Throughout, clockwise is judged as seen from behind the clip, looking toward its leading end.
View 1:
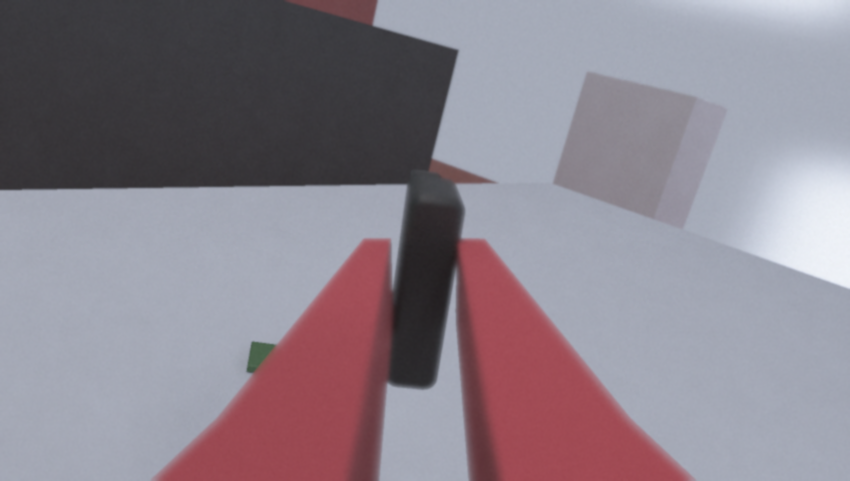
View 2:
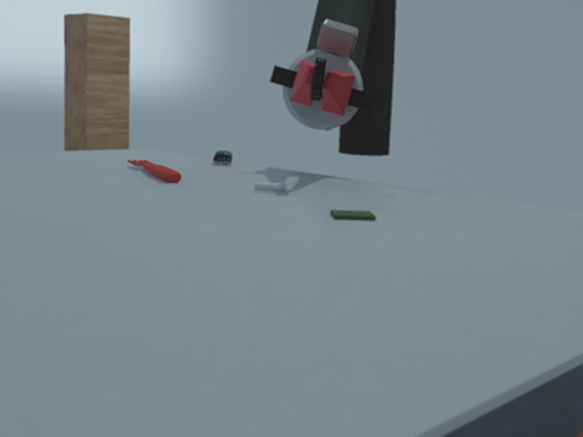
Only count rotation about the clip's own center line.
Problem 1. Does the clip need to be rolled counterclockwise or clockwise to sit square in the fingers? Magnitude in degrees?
8 degrees counterclockwise
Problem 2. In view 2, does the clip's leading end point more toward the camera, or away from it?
Toward
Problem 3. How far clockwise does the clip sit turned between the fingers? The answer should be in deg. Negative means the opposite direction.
8
